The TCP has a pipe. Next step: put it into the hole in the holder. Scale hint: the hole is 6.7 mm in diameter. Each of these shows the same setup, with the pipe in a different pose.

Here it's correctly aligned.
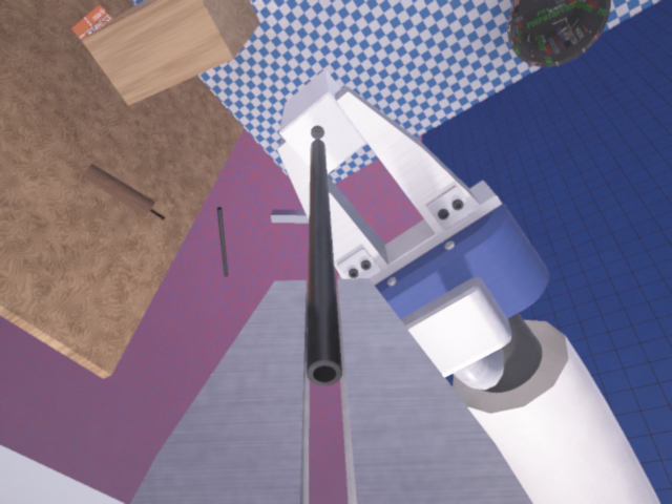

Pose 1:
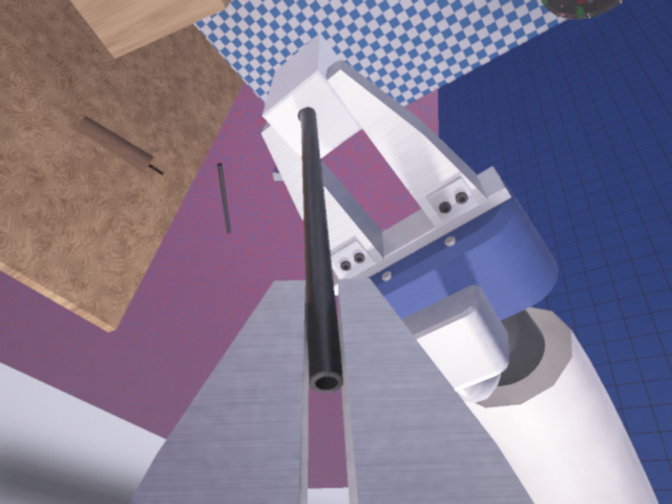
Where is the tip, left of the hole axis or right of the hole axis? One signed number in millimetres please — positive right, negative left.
1

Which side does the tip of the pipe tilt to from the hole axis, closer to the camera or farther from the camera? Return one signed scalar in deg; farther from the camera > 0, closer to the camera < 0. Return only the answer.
0.5
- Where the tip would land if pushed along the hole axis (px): (308, 114)

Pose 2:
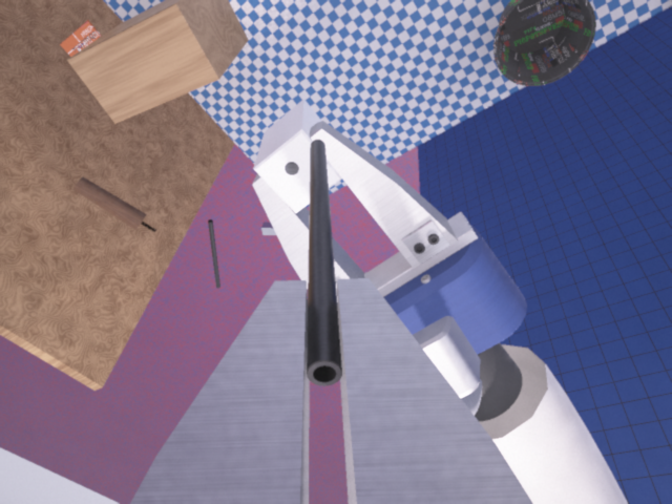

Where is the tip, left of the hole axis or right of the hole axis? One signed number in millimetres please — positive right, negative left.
11

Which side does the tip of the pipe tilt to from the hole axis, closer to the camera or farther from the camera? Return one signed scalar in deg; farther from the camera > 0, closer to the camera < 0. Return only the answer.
0.0
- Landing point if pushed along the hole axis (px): (317, 138)
